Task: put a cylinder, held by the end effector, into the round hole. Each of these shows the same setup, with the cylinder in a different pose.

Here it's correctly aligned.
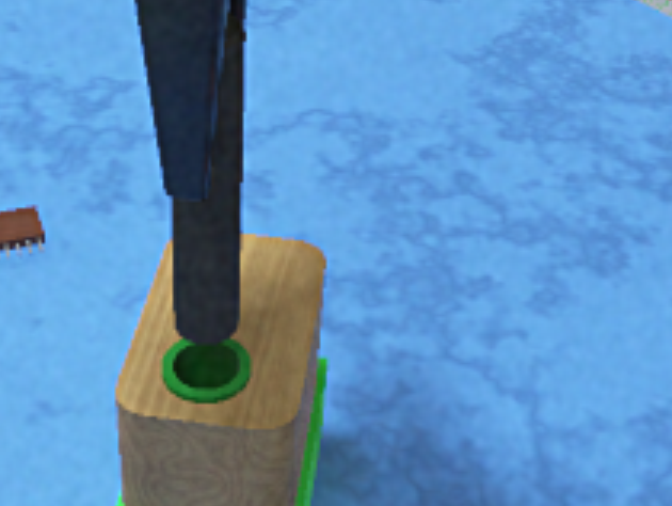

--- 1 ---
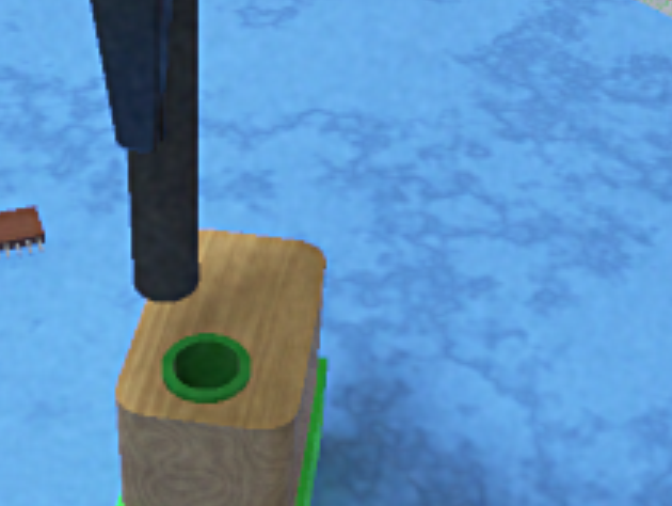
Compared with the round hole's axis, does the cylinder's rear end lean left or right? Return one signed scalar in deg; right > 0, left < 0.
0
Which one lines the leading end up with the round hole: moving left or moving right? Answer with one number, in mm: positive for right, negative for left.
8.2
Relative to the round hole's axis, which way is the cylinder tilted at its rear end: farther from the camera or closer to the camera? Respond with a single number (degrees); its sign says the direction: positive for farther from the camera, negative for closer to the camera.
0
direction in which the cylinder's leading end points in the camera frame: [-0.08, 0.80, 0.60]

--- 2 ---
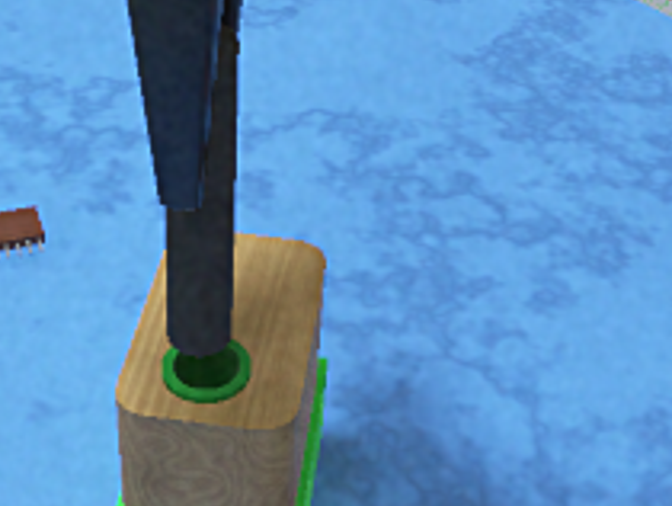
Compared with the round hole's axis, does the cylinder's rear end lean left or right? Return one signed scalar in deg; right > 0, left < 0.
0
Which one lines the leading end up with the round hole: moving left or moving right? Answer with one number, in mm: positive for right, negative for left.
1.5
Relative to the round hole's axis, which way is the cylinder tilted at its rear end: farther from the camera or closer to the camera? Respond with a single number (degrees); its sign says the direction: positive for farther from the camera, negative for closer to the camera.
2
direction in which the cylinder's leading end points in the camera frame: [-0.08, 0.82, 0.57]

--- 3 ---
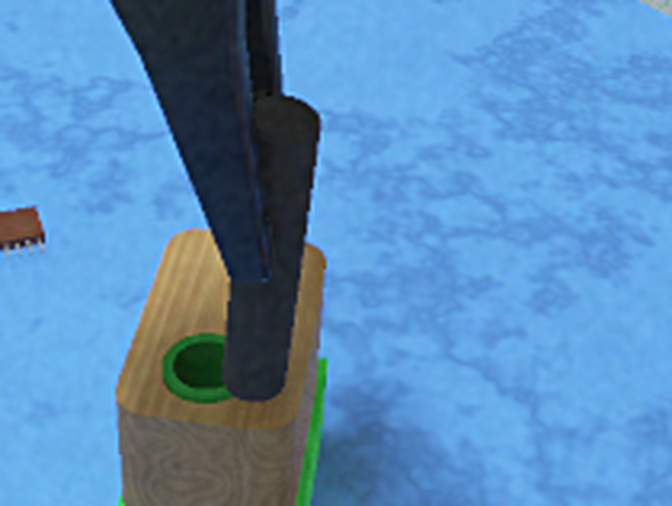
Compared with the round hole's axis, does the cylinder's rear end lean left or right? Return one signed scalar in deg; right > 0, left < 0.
3
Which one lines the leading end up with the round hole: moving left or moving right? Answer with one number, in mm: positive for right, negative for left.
-10.1
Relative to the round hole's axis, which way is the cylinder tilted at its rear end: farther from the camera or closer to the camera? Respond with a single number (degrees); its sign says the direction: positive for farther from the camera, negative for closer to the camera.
-5
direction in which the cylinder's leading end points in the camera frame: [-0.13, 0.74, 0.66]

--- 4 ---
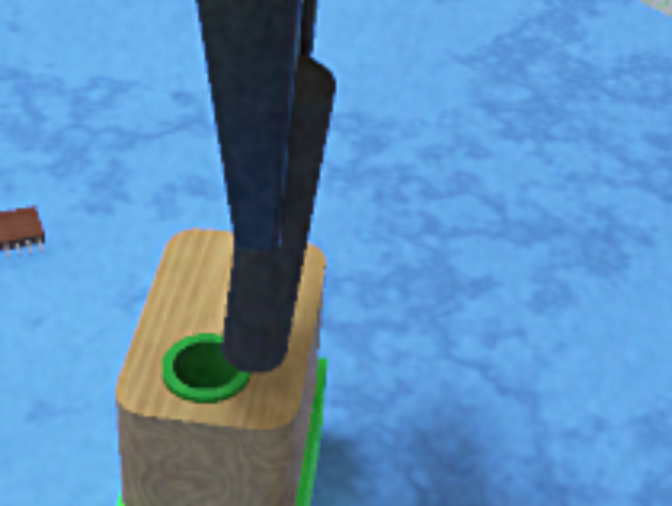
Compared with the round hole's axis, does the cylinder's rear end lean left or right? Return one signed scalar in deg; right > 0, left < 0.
4
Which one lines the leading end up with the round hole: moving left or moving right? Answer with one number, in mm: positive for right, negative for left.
-9.9
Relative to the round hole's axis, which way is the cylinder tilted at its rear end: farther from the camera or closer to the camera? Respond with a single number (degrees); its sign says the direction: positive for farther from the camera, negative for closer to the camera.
-6
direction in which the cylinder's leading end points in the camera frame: [-0.16, 0.73, 0.67]

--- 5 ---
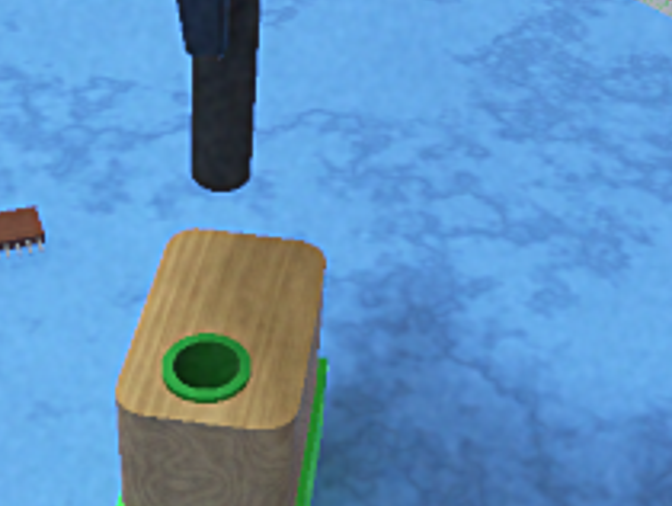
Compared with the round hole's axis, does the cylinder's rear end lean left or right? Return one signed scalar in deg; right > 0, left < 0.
1
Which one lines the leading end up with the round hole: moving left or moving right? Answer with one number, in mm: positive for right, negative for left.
-2.9
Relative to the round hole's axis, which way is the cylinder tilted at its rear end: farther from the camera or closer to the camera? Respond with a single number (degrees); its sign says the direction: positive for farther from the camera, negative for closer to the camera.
-7
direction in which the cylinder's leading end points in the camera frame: [-0.11, 0.72, 0.69]

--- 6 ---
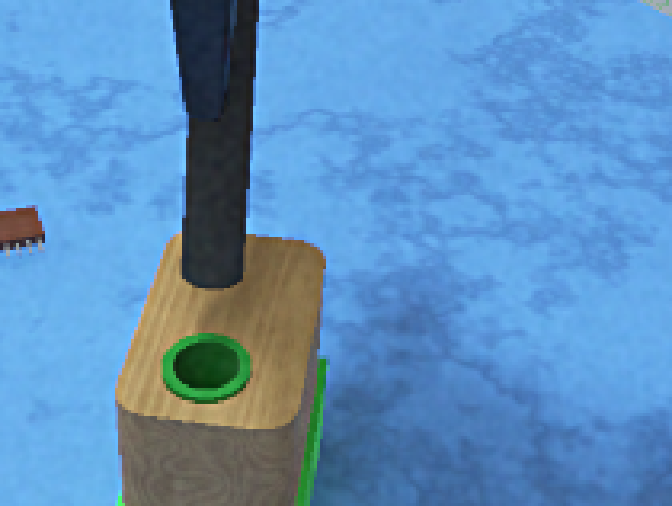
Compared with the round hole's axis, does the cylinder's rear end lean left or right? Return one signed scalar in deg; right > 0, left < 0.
2
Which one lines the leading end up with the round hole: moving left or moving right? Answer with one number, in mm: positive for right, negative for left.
-1.2
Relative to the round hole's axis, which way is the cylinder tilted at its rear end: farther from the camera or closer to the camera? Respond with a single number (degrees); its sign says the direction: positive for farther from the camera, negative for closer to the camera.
18
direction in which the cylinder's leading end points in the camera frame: [-0.09, 0.94, 0.32]

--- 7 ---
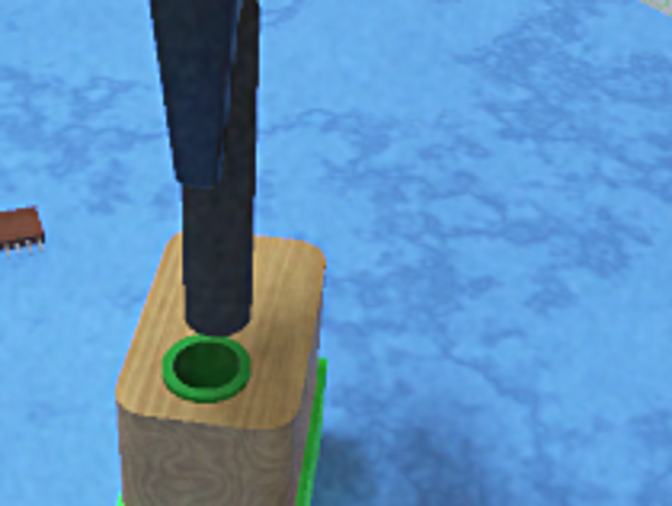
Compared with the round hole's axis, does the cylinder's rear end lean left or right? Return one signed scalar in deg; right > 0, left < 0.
0
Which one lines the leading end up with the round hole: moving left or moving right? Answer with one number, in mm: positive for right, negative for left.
-2.3
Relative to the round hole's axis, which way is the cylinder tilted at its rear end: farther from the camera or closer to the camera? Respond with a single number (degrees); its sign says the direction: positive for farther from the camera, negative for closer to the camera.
-1
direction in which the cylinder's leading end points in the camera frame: [-0.08, 0.79, 0.61]
